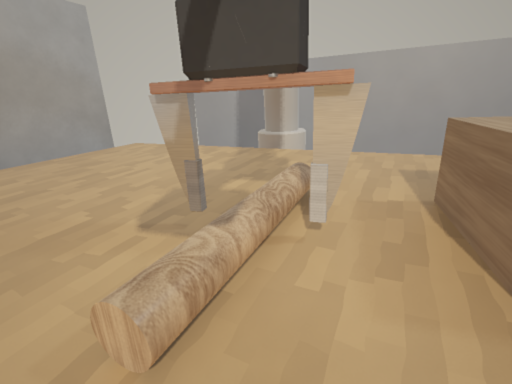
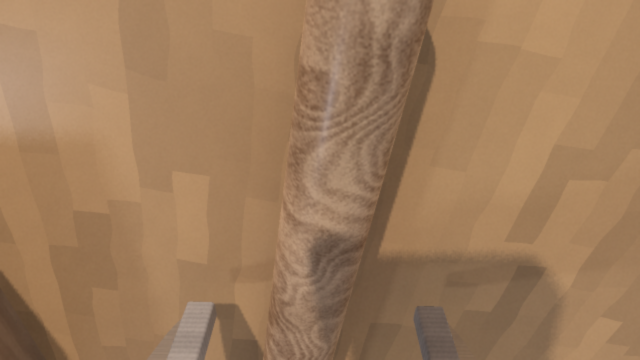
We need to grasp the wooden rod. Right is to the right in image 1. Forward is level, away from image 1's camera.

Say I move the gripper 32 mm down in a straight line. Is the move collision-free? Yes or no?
No
